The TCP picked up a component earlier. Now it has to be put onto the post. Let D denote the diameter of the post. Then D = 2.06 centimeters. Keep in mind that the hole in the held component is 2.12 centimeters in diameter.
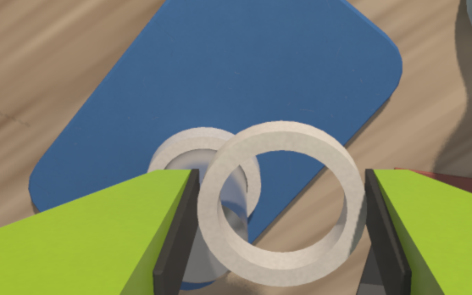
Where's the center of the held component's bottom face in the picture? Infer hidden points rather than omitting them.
(282, 196)

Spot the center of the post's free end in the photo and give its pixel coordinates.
(197, 249)

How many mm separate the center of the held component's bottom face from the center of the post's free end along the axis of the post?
12 mm

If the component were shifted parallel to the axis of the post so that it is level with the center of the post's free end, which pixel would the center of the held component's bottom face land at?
(277, 161)

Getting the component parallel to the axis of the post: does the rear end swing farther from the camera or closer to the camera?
farther

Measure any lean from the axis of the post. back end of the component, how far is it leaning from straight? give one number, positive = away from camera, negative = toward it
-7°

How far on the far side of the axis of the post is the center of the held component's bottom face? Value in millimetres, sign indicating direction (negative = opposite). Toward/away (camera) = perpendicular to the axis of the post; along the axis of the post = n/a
-20
